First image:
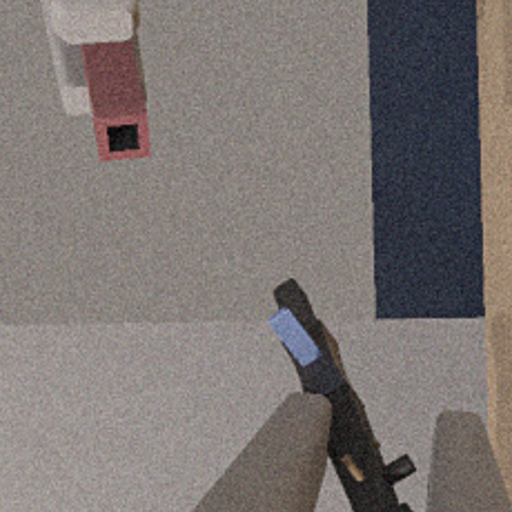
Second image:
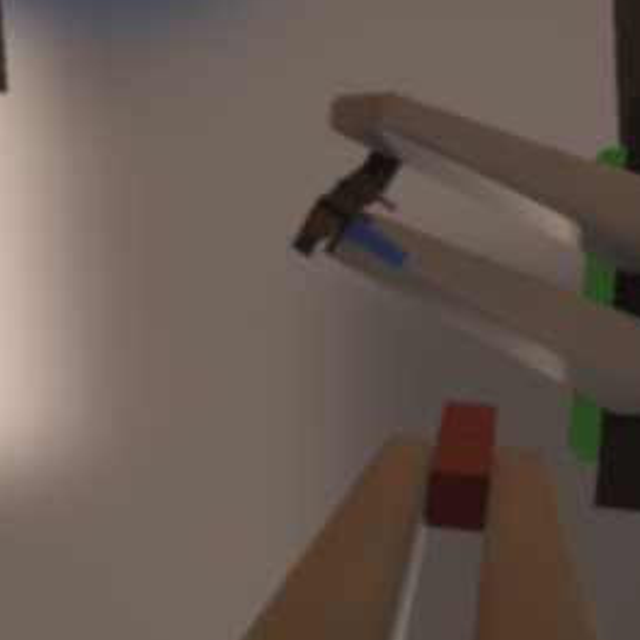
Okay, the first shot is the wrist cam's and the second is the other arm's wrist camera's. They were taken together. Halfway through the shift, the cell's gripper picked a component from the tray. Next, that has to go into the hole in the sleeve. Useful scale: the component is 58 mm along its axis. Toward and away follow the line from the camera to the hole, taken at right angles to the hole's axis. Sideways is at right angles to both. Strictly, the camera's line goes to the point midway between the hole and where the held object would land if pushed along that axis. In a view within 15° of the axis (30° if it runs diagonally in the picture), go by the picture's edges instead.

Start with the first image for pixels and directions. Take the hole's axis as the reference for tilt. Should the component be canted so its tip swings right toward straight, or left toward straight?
Right
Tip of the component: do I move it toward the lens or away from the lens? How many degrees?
Toward the lens, 3°
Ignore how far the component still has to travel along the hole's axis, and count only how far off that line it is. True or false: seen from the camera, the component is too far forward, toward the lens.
False
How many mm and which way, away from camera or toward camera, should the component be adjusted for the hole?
26.3 mm toward the camera.
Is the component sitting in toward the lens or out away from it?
out
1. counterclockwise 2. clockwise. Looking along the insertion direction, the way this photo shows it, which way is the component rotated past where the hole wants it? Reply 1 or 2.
1
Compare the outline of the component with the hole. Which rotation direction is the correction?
Clockwise
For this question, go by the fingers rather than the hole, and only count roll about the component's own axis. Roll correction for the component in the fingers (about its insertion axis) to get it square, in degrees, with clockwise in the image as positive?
30°
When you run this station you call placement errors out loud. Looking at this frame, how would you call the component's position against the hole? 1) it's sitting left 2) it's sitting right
2
